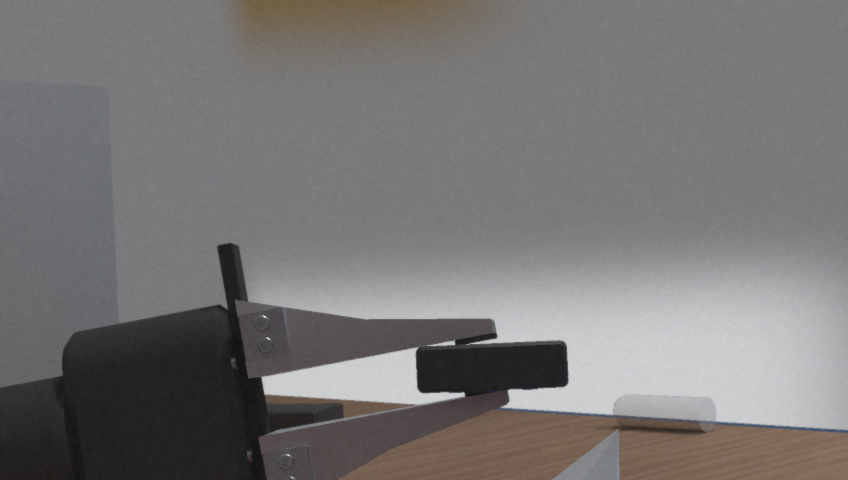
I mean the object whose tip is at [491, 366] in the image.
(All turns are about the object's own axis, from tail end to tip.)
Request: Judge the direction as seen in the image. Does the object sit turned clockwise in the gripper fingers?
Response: yes

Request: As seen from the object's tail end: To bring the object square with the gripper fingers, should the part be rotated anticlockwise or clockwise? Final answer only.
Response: clockwise

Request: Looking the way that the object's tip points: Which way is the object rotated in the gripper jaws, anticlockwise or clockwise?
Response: anticlockwise

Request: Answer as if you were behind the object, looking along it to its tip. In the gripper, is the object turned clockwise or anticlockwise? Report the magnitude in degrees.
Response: anticlockwise, 8 degrees
